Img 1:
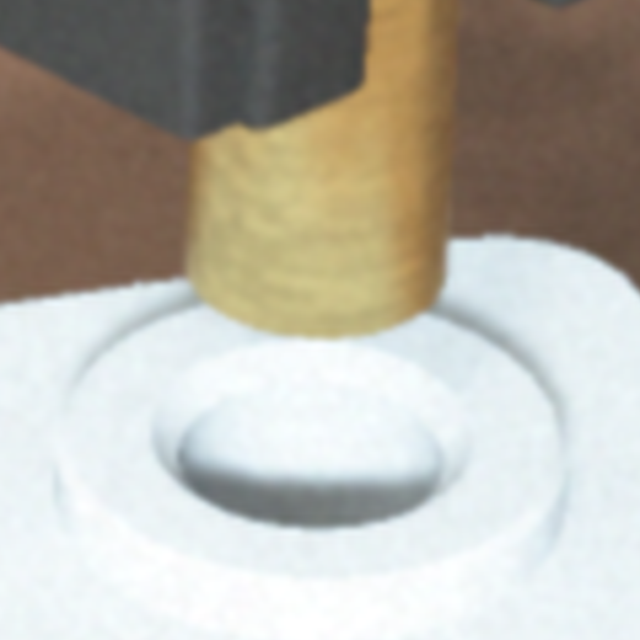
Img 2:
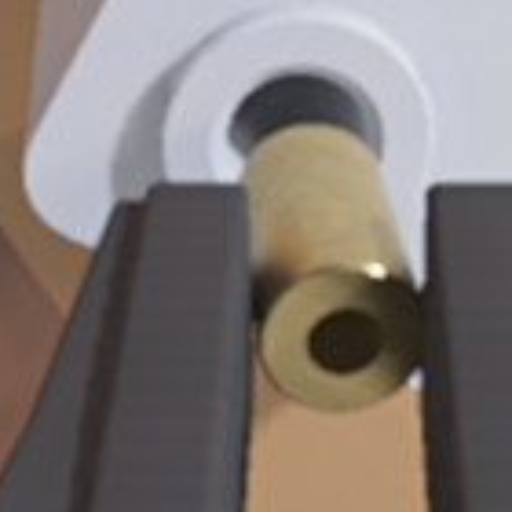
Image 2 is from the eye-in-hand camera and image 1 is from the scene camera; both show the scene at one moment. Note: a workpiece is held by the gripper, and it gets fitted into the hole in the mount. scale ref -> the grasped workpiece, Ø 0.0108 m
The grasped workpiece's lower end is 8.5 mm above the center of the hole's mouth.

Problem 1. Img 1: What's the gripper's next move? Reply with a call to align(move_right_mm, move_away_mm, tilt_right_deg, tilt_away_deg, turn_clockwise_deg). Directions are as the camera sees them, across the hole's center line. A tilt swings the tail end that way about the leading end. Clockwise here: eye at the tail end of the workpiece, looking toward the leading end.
align(0.0, 0.0, 0, 0, 0)
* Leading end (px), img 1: (316, 265)
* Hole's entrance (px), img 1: (311, 434)
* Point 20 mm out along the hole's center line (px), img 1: (323, 32)
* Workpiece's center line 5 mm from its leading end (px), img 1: (319, 165)
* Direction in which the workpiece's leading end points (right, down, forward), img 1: [0.00, 0.88, 0.47]
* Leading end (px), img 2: (309, 193)
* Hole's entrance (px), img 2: (298, 145)
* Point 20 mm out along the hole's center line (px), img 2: (328, 268)
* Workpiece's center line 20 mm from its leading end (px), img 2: (342, 333)
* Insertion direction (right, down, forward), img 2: [-0.12, -0.51, 0.85]
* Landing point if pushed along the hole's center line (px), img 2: (298, 145)
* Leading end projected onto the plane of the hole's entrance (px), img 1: (311, 434)
